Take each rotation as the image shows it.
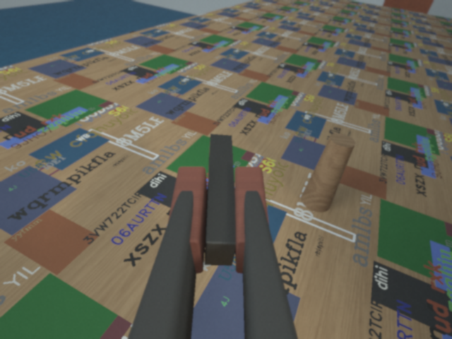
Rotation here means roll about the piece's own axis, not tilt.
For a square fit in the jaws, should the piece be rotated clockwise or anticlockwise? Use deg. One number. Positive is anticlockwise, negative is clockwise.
6
